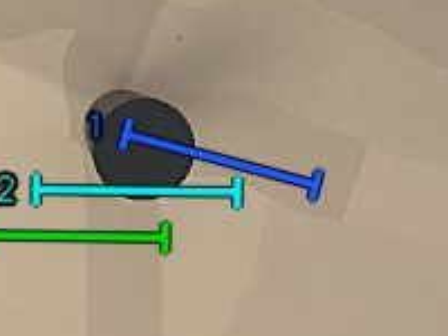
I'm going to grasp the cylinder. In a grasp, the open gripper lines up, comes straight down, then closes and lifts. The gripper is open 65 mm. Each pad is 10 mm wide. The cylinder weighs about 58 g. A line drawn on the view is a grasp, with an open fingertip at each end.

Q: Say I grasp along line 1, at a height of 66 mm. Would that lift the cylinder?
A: No.
